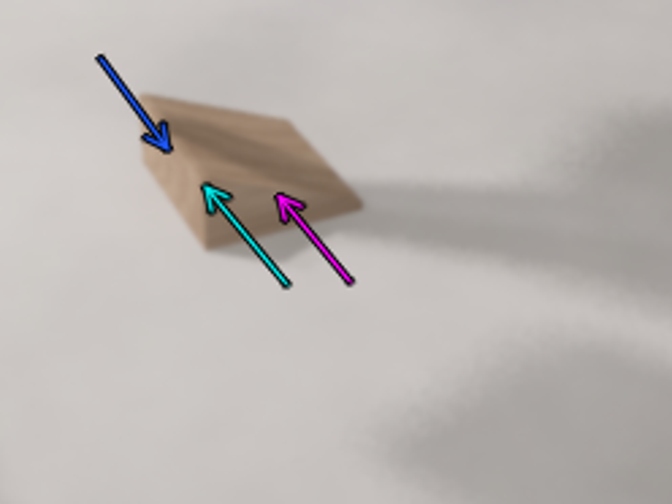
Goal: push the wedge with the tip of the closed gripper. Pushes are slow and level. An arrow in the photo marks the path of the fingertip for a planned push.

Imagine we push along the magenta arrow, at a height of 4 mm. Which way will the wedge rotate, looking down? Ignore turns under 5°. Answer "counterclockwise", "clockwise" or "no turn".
counterclockwise
